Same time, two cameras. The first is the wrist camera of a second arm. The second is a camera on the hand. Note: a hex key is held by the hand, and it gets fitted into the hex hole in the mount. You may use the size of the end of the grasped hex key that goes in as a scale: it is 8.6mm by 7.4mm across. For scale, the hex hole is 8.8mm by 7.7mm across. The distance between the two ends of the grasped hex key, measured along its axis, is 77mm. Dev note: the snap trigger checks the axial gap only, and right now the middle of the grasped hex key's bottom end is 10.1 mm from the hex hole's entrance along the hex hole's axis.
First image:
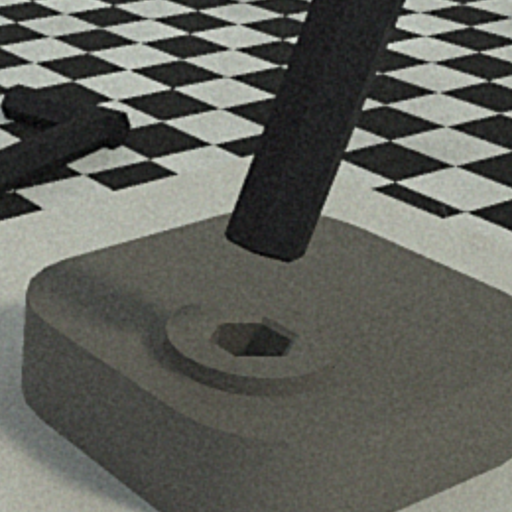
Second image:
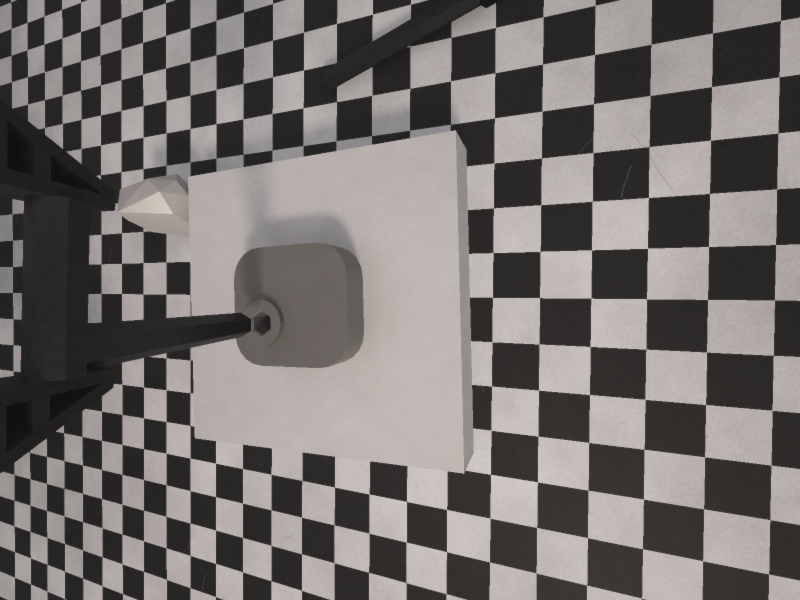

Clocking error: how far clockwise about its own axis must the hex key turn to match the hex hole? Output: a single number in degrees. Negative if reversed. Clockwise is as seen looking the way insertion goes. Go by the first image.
-2
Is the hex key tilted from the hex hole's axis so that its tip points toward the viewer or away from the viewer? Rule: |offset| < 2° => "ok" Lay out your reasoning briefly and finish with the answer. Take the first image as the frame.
If it were straight, the hex key would be seen about 65° from end-on
It's seen about 80° from end-on
Its rear end leans 80 - 65 = 15° away from the viewer, so its tip points toward the viewer
Answer: Toward
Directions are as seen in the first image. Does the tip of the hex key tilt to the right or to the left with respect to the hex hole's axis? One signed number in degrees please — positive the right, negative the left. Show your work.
Tip at (262, 249)
20 mm back along its center line: (335, 59)
If it were straight, that would be at (289, 60)
The difference has a component of 46.2 px to the right
At about 10.97 px/mm, that's 46.2 / 10.97 = 4.2 mm
Its rear end leans asin(4.2 / 20) = 12° that way, so its tip points to the left
Answer: -12
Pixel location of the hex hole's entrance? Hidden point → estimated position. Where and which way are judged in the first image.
(250, 335)
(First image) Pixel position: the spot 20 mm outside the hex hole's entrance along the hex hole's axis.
(275, 159)
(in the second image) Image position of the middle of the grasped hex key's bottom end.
(241, 324)
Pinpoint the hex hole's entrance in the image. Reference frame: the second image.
(260, 323)
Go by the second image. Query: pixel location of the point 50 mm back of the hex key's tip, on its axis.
(144, 338)
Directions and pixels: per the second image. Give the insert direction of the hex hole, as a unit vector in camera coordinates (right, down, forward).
[0.35, -0.01, 0.94]
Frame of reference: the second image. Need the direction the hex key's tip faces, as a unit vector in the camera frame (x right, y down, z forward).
[0.03, 0.00, 1.00]
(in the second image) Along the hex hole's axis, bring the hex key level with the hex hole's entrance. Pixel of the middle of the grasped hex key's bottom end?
(260, 322)
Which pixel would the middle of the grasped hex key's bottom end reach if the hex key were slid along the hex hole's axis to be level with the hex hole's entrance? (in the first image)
(249, 335)
